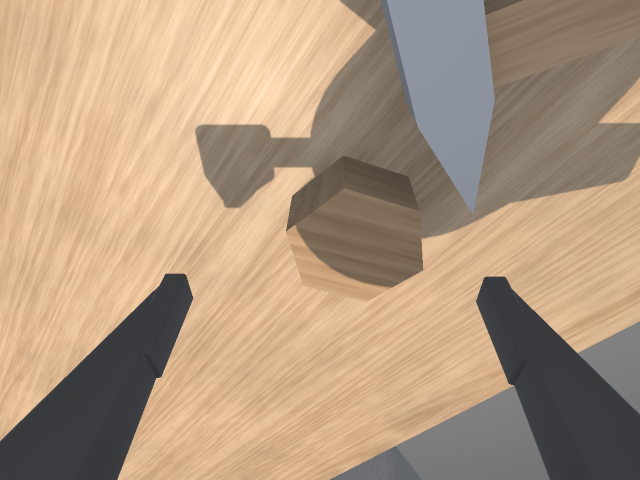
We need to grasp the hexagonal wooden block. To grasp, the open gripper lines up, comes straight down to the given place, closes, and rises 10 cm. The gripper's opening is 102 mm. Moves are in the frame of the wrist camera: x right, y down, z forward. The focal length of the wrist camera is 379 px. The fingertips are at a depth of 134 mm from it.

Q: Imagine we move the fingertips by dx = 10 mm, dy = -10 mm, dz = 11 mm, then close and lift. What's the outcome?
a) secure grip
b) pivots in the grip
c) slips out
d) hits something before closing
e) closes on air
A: e
